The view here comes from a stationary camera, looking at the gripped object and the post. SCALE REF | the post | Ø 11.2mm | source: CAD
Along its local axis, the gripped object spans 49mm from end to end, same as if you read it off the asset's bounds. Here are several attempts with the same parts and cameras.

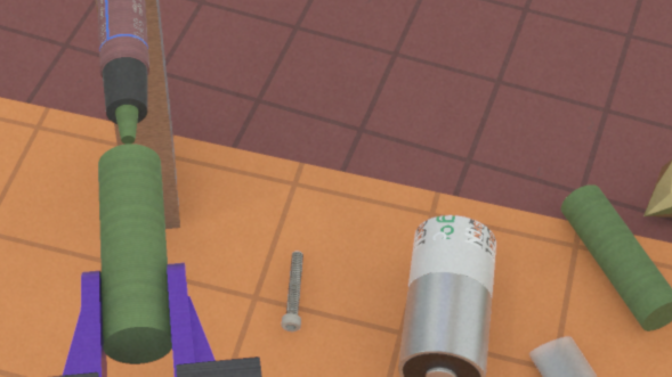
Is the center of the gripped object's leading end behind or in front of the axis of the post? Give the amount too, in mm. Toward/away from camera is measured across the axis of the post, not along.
0 mm

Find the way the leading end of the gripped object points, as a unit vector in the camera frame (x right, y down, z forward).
[-0.09, -0.72, 0.69]

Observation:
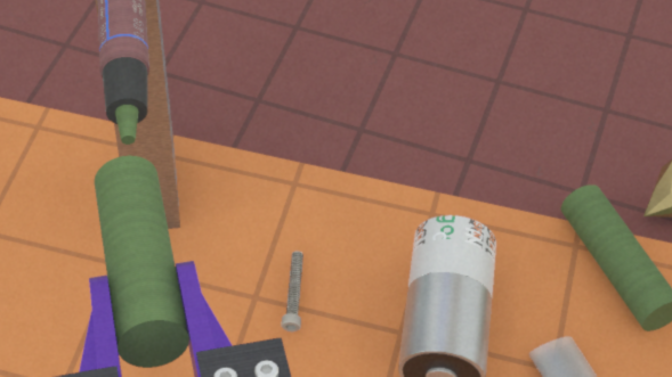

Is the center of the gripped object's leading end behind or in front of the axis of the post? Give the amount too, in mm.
1 mm in front

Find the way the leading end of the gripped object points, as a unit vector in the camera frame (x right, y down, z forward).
[-0.17, -0.61, 0.77]

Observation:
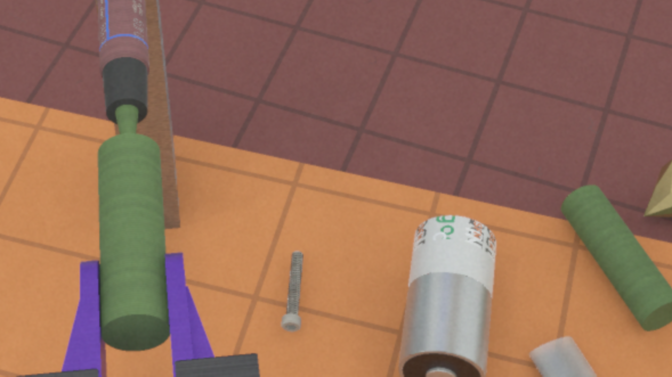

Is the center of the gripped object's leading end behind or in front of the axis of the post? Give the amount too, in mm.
0 mm

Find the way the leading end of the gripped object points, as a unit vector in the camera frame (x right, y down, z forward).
[-0.08, -0.73, 0.68]

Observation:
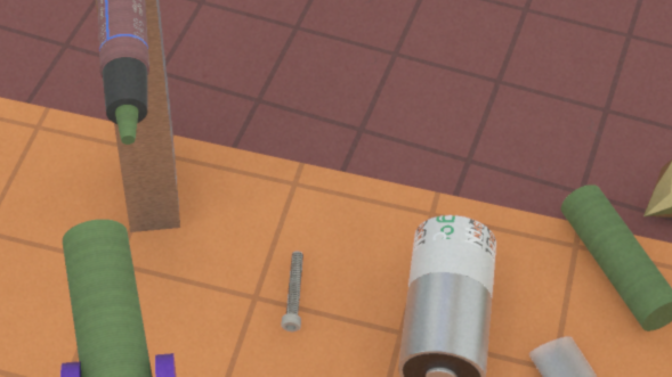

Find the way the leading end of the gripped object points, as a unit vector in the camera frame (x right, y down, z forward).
[-0.19, -0.79, 0.59]

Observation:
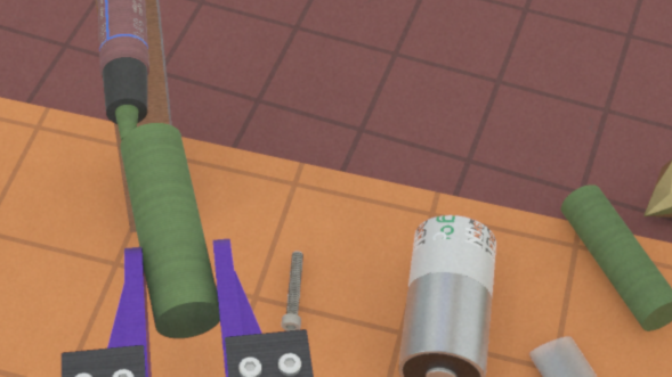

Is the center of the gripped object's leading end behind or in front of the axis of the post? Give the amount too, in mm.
0 mm

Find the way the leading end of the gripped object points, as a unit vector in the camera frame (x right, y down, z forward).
[-0.20, -0.73, 0.65]

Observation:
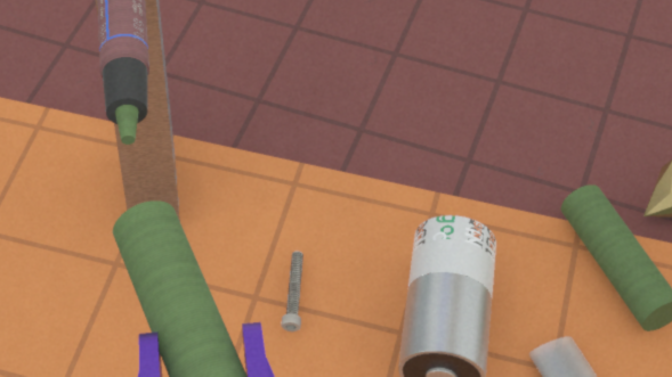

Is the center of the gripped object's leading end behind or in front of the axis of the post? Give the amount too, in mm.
4 mm in front

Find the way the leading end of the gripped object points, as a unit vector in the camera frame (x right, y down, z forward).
[-0.35, -0.67, 0.65]

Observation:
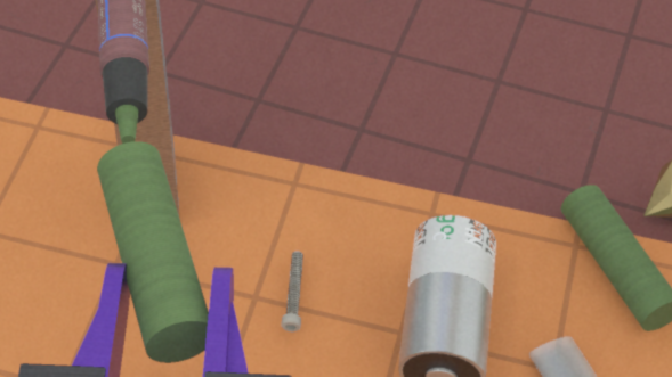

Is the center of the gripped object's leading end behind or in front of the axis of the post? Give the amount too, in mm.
6 mm in front

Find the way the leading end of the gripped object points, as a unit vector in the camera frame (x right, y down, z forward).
[-0.26, -0.69, 0.67]
